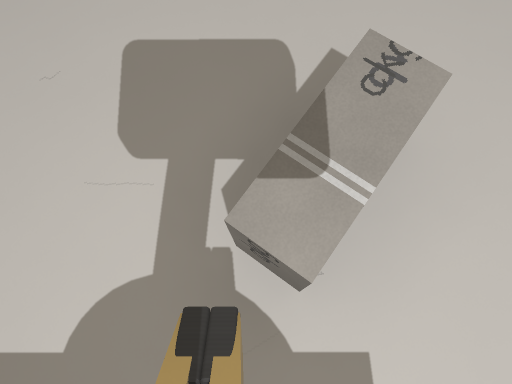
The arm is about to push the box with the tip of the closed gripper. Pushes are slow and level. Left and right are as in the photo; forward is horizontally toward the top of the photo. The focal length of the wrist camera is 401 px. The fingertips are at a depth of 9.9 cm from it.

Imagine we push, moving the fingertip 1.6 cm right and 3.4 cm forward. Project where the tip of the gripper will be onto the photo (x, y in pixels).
(274, 198)

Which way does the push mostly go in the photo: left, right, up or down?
up

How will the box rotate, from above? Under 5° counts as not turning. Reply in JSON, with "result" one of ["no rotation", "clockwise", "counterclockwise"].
{"result": "clockwise"}

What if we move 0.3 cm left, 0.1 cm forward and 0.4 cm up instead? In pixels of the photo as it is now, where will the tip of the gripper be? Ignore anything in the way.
(200, 328)
